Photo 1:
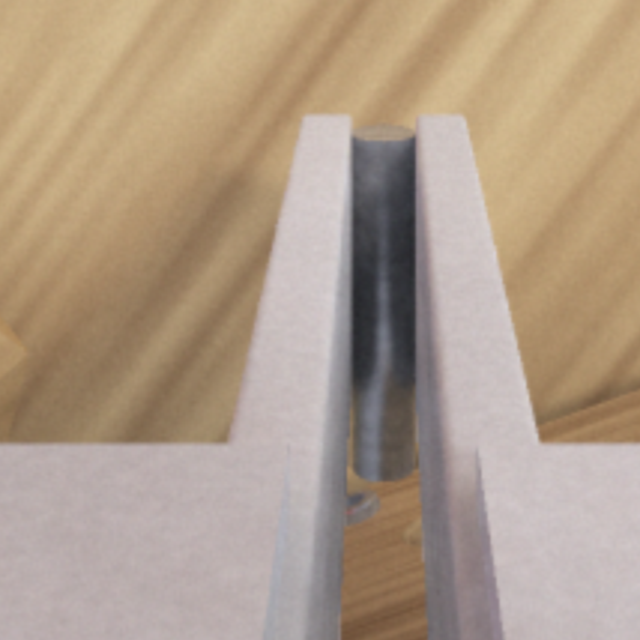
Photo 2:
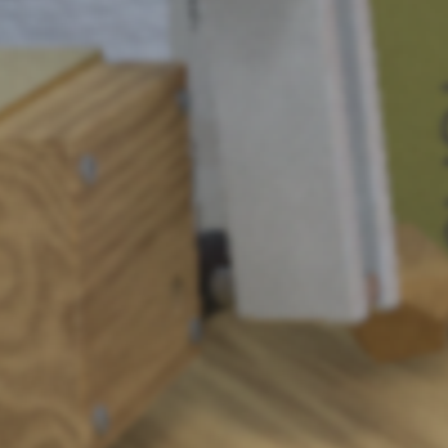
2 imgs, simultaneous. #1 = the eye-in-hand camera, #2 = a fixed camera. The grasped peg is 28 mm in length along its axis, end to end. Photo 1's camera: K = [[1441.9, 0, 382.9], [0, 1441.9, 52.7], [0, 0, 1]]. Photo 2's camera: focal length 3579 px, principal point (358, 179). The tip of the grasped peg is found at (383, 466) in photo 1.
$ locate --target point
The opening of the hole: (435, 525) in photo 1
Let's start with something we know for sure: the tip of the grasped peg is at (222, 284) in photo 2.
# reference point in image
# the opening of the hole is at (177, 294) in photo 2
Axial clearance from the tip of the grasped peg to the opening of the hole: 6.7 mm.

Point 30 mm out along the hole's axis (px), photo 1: (306, 193)
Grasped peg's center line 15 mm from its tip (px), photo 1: (383, 293)
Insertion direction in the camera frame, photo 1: [0.35, 0.93, 0.11]
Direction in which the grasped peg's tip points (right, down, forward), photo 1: [0.00, 0.98, 0.20]
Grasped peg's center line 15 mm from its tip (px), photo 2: (301, 286)
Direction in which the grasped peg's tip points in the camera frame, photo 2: [-0.83, 0.00, 0.55]
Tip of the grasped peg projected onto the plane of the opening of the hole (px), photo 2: (180, 284)
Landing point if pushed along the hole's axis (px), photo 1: (412, 540)
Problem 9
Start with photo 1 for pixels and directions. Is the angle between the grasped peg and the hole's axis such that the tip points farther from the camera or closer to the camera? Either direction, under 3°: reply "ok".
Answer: Farther
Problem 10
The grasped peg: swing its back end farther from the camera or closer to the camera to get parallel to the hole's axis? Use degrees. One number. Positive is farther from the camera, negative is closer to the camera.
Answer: 8
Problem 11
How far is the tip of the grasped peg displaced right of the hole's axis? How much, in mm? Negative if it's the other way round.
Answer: -2.2
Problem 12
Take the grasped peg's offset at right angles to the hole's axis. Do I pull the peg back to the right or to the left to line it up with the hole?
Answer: right
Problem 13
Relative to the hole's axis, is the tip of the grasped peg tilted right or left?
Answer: Left
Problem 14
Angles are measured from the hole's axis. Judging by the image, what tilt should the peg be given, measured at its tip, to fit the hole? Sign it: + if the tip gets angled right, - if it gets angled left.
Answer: 20°
